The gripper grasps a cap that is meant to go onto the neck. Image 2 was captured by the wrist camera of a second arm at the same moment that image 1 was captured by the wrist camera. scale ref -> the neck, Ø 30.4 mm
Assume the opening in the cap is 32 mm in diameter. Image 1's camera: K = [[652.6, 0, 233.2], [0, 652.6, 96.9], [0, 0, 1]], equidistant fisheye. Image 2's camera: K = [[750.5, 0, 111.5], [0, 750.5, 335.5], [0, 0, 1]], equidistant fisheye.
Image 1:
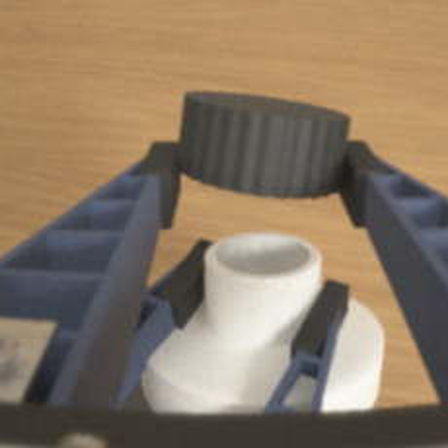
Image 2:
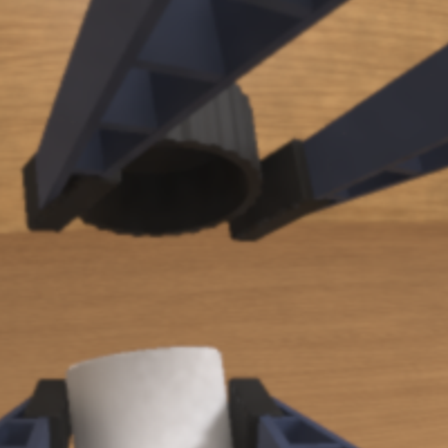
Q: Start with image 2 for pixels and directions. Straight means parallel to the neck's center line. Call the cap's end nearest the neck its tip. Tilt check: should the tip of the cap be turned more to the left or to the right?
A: right
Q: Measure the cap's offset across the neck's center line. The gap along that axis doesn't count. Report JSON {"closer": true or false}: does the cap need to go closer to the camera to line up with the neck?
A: {"closer": false}
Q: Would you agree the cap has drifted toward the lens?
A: Yes
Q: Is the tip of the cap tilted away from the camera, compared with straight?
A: No
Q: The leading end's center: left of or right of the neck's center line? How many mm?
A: right, 8 mm
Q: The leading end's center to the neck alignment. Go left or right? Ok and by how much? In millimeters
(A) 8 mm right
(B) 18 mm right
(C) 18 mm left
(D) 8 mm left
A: D
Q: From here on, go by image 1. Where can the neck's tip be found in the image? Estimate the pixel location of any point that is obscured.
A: (263, 253)
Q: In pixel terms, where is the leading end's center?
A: (257, 176)
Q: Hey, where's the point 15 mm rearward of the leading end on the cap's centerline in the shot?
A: (267, 109)
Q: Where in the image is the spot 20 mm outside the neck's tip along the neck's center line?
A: (263, 181)
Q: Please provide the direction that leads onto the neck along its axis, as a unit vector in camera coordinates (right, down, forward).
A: [0.00, 0.98, 0.19]
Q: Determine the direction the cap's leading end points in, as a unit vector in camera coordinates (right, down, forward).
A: [-0.14, 0.99, 0.10]
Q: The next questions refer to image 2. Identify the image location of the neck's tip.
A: (142, 361)
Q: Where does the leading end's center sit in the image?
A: (161, 194)
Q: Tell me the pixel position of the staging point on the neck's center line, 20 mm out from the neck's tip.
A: (130, 263)
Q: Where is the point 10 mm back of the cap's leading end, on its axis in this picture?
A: (158, 147)
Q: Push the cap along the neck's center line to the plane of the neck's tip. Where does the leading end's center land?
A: (182, 343)
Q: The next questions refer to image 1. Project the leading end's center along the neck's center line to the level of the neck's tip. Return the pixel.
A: (256, 286)
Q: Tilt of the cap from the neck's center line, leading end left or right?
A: left
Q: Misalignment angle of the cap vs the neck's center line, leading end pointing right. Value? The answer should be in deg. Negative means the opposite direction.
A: -8
